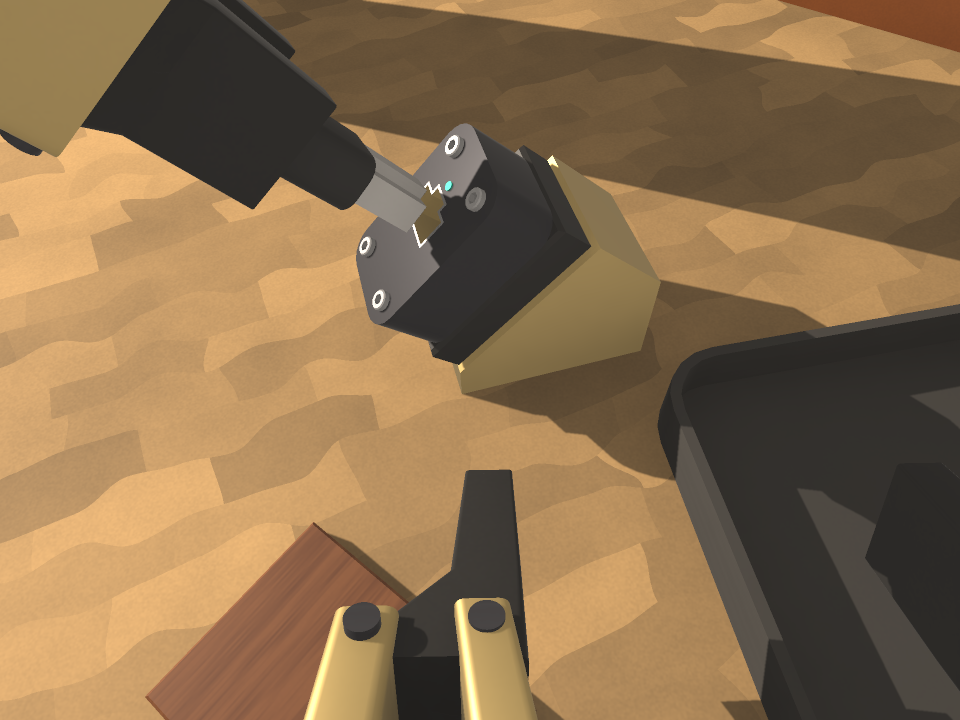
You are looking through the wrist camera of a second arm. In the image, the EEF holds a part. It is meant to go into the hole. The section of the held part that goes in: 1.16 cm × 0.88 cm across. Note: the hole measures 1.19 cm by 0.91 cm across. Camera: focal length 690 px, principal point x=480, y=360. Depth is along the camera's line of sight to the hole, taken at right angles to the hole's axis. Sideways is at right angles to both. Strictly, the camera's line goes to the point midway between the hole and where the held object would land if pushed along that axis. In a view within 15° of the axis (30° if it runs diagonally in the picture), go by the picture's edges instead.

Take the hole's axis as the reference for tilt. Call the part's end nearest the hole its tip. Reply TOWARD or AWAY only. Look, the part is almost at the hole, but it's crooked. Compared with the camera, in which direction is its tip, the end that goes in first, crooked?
AWAY
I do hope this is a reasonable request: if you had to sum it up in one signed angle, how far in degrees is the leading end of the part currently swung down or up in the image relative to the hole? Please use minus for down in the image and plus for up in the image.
-5°
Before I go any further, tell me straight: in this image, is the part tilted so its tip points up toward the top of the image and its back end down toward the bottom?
No
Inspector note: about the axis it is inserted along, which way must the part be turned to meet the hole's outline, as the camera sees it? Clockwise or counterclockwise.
clockwise
